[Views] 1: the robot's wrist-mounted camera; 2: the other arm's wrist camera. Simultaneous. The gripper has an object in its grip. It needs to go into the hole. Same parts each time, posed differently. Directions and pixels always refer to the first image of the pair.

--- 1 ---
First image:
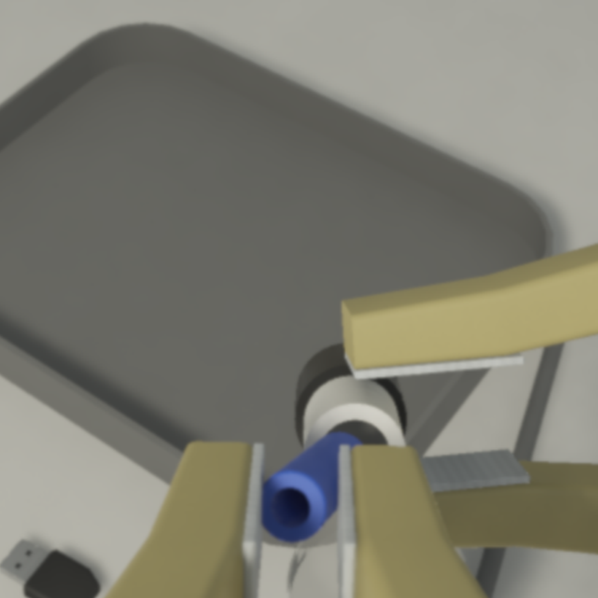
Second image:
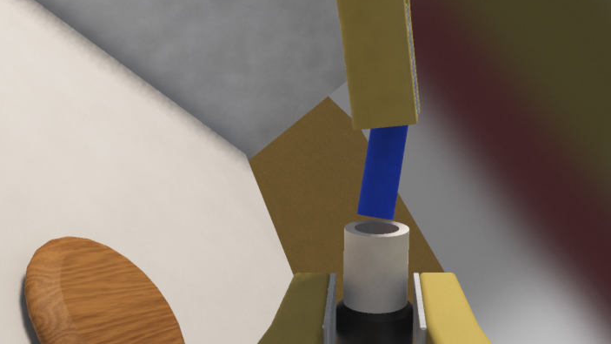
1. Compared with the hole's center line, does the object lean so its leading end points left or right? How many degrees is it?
10.8° right
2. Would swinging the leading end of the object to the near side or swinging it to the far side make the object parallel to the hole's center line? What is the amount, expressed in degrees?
8.3° to the near side
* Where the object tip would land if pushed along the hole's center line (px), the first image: (338, 457)

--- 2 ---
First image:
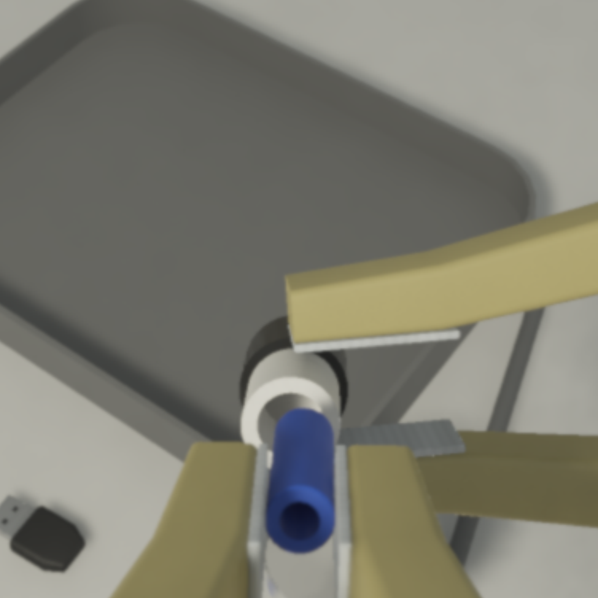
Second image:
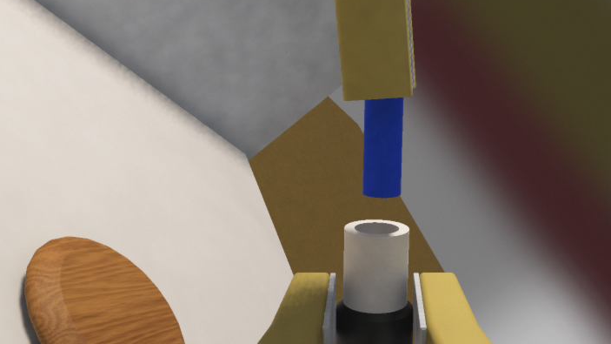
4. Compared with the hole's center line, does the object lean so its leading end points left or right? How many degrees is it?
0.0°
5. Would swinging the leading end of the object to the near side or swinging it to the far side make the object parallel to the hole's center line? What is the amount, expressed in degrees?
0.0°
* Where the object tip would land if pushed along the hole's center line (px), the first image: (304, 418)
